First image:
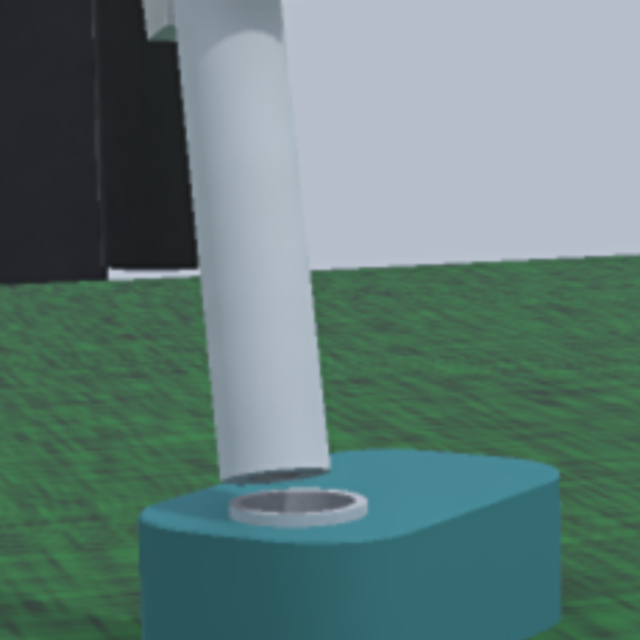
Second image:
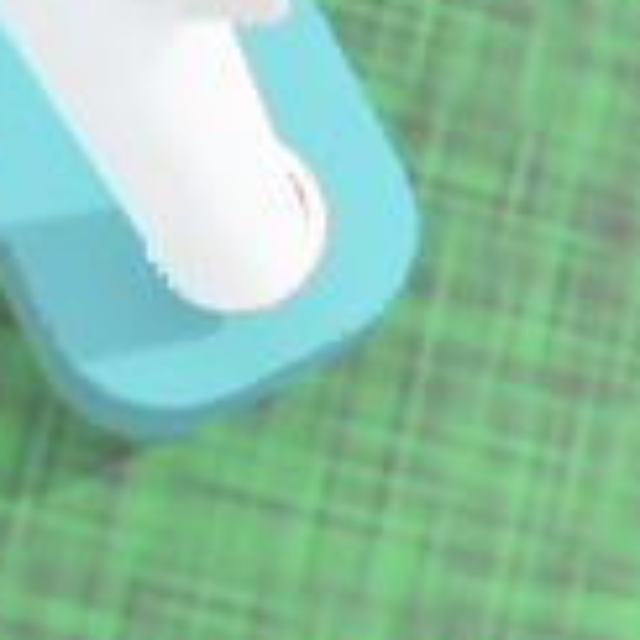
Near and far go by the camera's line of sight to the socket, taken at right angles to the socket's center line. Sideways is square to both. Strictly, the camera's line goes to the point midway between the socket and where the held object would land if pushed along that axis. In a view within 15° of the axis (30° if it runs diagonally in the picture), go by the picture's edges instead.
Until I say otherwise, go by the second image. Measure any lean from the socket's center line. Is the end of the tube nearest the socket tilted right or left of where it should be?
right
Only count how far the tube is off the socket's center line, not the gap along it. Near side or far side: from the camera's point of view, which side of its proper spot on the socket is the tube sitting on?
Near side
